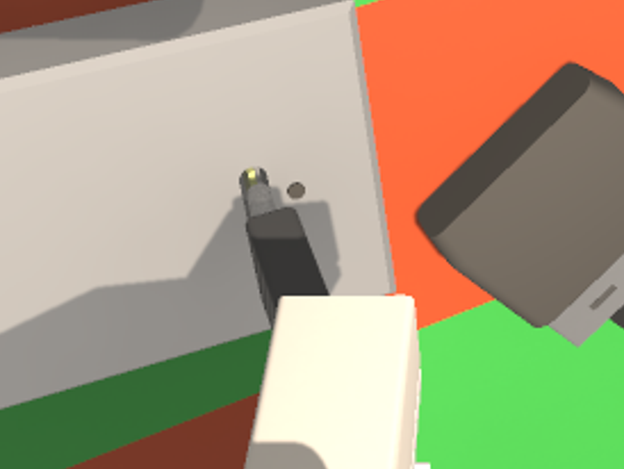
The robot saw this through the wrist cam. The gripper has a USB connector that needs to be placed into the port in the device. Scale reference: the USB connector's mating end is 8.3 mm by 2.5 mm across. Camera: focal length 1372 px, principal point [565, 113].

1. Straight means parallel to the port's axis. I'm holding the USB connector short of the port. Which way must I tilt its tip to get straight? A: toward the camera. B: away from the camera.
B
